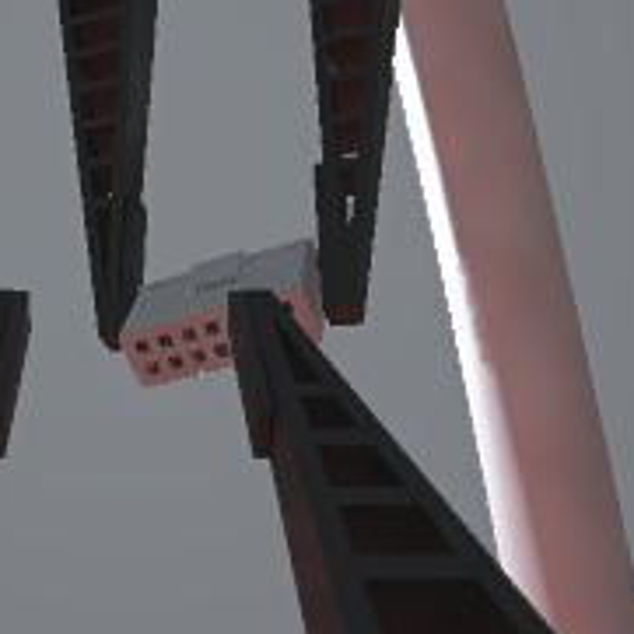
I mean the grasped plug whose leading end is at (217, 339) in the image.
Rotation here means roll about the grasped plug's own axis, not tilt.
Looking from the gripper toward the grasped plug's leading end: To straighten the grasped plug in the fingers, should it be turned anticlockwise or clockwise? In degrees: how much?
9 degrees anticlockwise
